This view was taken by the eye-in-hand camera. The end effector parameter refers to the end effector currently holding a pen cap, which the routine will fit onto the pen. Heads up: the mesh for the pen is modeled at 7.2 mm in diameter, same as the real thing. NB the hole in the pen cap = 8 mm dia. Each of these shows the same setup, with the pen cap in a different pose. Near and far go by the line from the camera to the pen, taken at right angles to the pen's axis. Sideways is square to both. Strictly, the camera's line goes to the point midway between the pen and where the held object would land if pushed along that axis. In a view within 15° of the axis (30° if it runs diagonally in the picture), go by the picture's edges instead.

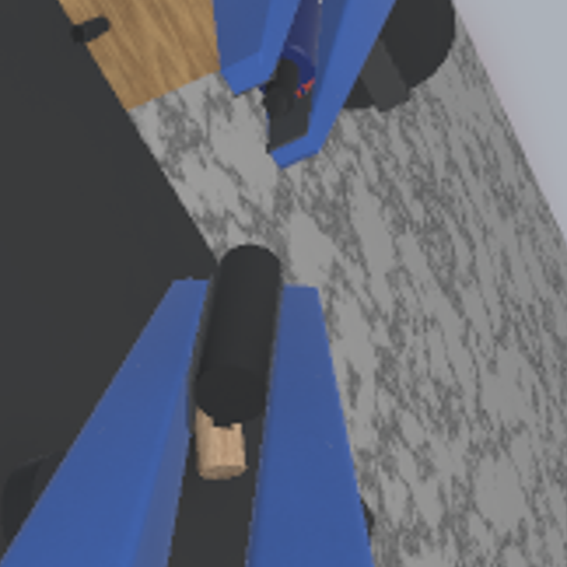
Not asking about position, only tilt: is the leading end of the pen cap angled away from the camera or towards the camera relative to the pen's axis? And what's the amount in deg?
0°

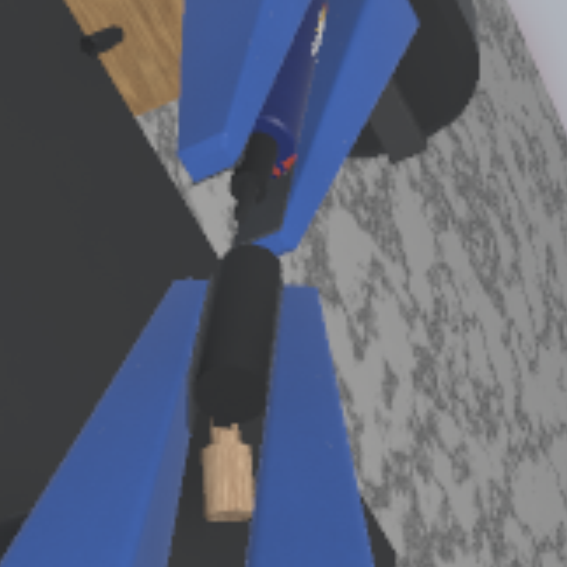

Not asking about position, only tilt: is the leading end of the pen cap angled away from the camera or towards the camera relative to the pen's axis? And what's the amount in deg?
Away, 1°

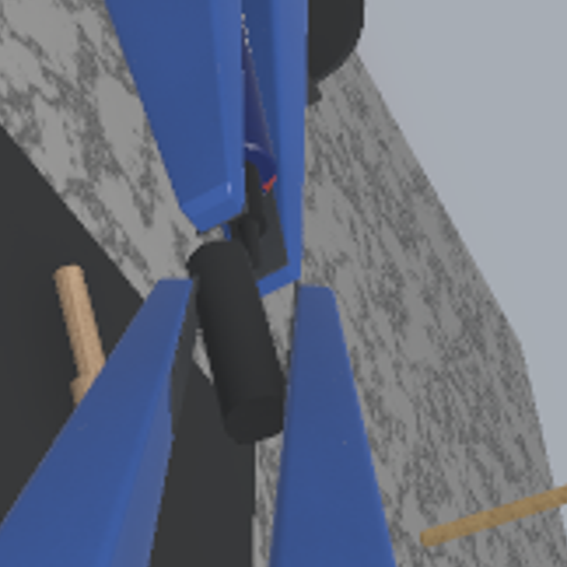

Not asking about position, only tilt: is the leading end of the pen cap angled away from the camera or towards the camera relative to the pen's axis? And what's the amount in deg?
Towards, 5°

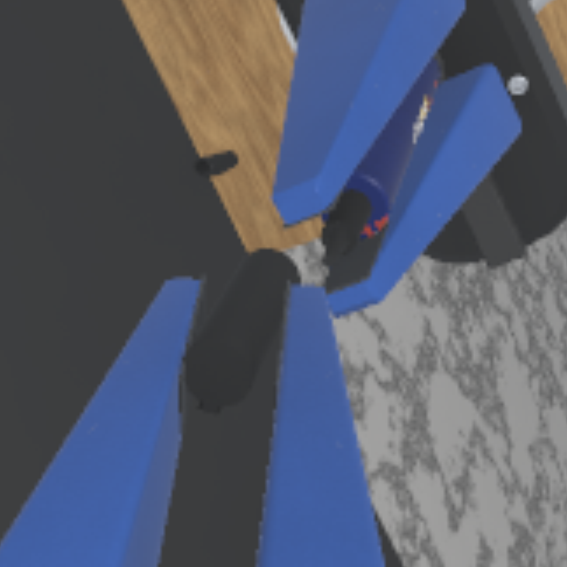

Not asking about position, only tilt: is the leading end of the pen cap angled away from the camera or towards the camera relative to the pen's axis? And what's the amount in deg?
0°

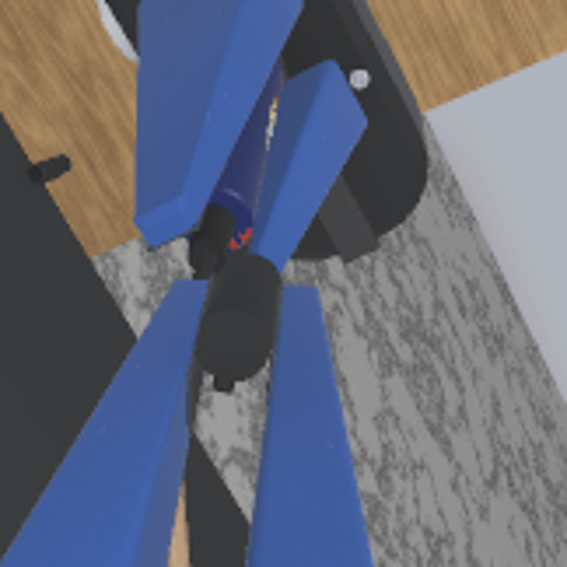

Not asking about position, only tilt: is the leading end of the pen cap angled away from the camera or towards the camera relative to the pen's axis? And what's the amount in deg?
Away, 11°

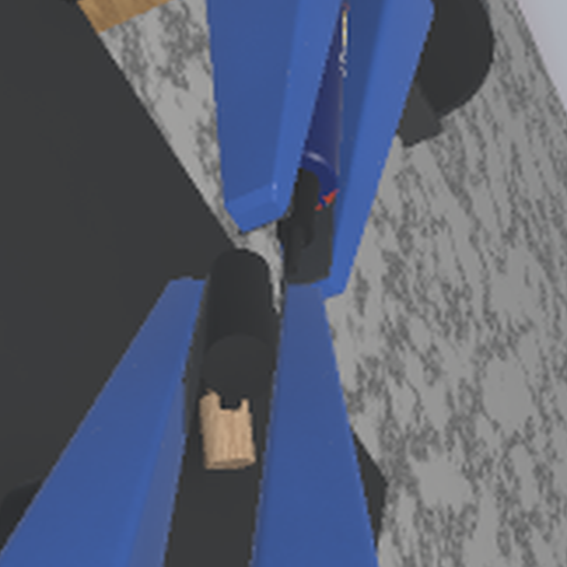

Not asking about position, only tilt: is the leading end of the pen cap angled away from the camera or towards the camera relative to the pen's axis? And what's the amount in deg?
Away, 16°

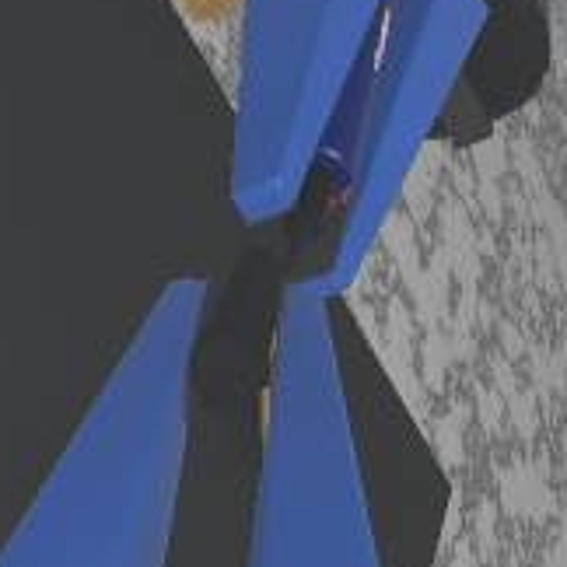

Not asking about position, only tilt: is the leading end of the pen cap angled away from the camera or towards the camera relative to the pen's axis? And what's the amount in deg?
Away, 15°

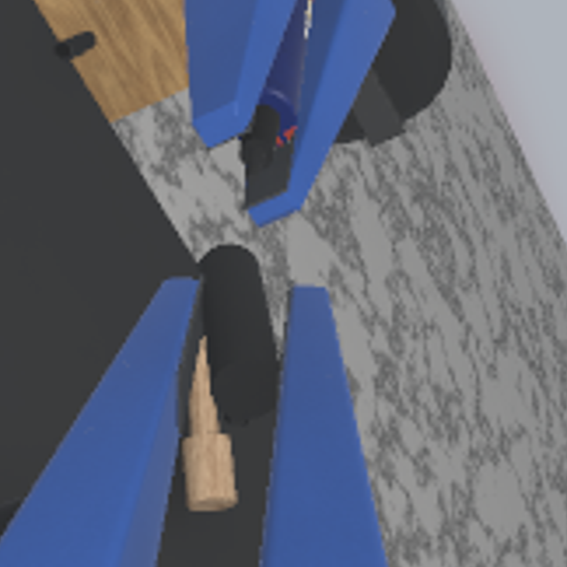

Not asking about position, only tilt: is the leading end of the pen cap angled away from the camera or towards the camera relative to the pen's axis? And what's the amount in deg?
Away, 4°
